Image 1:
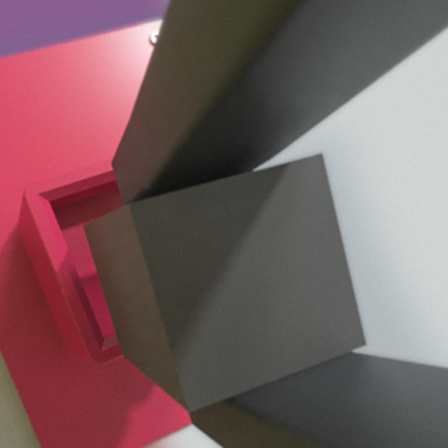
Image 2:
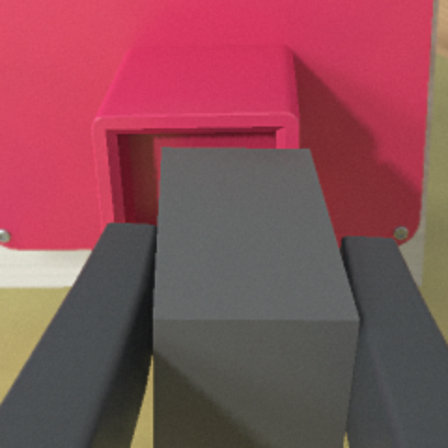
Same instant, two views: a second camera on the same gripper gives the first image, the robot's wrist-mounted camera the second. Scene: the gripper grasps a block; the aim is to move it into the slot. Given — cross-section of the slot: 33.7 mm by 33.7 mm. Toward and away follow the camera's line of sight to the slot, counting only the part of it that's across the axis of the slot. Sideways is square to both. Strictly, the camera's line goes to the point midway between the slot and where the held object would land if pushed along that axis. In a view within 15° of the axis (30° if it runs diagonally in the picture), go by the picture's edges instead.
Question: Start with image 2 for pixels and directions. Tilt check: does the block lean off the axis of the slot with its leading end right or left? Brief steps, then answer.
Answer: Leading end at [232, 211]
50 mm back along its center line: [249, 380]
If it were straight, that would be at [222, 367]
The difference has a component of 28.6 px right
At about 6.41 px/mm, that's 28.6 / 6.41 = 4.5 mm
Its back end leans asin(4.5 / 50) = 5° that way, so its leading end points left
=> left
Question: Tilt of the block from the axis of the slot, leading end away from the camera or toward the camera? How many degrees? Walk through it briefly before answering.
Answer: Leading end at [232, 211]
50 mm back along its center line: [249, 380]
If it were straight, that would be at [222, 367]
The difference has a component of 10.9 px away from the camera
At about 5.14 px/mm, that's 10.9 / 5.14 = 2.1 mm
Its back end leans asin(2.1 / 50) = 2° that way, so its leading end points toward the camera
=> toward, 2 degrees
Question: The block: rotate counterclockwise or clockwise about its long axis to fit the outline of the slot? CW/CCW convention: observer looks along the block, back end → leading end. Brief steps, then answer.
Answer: Across its leading end, its midline runs from [161, 210] to [303, 211]
Matched to the slot, that would run from [161, 214] to [304, 207]
So it's rolled about 4° clockwise
=> counterclockwise
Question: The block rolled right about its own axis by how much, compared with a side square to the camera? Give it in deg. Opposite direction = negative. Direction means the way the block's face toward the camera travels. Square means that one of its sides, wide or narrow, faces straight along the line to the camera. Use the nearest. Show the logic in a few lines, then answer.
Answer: Across its leading end, its midline runs from [161, 210] to [303, 211]
Square to the camera, that would run from [161, 217] to [304, 204]
So it's rolled about 7° right
=> 7
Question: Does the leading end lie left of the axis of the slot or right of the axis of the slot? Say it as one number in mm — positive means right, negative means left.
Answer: 7.2
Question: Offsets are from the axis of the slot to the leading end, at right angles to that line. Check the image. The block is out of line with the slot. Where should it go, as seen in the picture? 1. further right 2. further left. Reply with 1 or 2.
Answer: 2
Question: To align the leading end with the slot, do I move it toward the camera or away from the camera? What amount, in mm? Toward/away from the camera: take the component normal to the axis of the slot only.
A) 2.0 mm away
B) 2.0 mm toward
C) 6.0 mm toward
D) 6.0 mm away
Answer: A
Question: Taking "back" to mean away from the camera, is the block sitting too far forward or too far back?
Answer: too far forward
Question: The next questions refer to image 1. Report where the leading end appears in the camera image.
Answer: [165, 272]
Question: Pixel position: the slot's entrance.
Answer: [145, 245]
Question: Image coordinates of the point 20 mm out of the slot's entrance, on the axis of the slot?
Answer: [168, 233]
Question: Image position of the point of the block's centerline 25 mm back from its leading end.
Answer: [197, 275]
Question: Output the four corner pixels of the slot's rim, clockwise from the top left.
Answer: [49, 199], [183, 156], [232, 287], [106, 339]
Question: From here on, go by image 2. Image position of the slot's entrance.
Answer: [199, 207]
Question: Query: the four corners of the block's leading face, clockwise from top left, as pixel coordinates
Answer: [161, 147], [309, 149], [298, 270], [161, 269]
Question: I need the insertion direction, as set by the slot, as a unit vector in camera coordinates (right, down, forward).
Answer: [0.07, -0.38, 0.92]
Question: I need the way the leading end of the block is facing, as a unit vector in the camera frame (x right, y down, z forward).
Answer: [-0.02, -0.42, 0.91]
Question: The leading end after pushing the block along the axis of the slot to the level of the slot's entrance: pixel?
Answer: [233, 202]
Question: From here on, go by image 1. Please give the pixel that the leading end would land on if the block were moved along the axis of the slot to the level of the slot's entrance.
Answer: [161, 273]
